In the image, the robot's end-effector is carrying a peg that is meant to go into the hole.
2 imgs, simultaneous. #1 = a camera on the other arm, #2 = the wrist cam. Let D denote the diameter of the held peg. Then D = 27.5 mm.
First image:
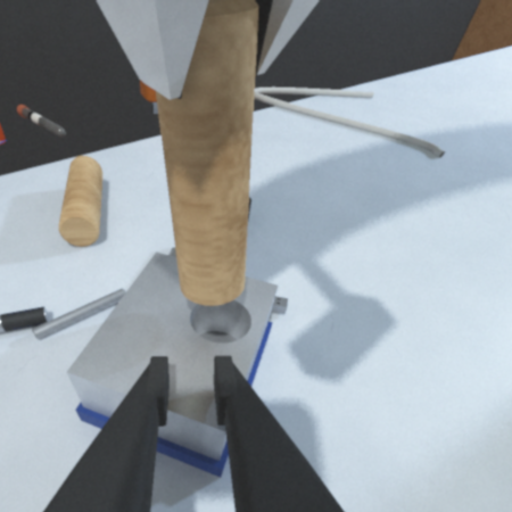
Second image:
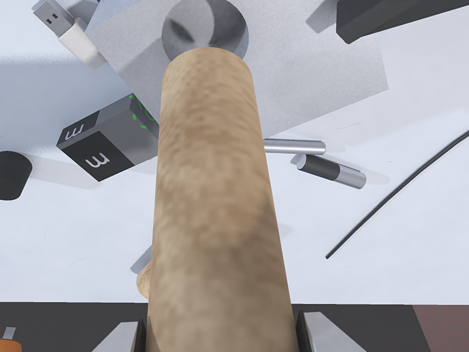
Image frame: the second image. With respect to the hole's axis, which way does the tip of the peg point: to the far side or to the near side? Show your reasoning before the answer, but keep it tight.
If it were straight, the peg would be seen about 32° from end-on
It's seen about 38° from end-on
Its back end leans 38 - 32 = 6° to the far side, so its tip points to the near side
Answer: near side
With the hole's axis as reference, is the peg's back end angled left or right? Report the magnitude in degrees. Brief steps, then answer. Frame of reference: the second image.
Tip at (207, 82)
50 mm back along its center line: (215, 225)
If it were straight, that would be at (209, 210)
The difference has a component of 5.9 px right
At about 4.58 px/mm, that's 5.9 / 4.58 = 1.3 mm
Its back end leans asin(1.3 / 50) = 1° that way, so its tip points left
Answer: 1 deg right
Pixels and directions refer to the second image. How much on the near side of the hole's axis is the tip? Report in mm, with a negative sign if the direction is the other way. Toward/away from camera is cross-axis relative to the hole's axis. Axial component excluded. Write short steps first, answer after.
The second image: tip at (207, 82), hole at (205, 39)
The first image: tip at (212, 287), hole at (220, 318)
Let g be the gap along the axis, d the offset away from the second image's camera, and s the offset to the right in the second image
s ≈ 0.5 mm
In the second image it looks 12.3 mm out along the axis: 0.43 g + 0.9 d = 12.3
In the first image it looks 12.9 mm out along the axis: 0.67 g + 0.49 d - 0.55 s = 12.9
Solving: g = 14.9 mm, d = 6.6 mm
Answer: -6.6
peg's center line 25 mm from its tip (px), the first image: (210, 235)
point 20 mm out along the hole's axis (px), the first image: (224, 286)
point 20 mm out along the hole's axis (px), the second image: (205, 72)
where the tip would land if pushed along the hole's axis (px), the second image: (207, 58)
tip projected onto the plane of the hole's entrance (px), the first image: (210, 311)
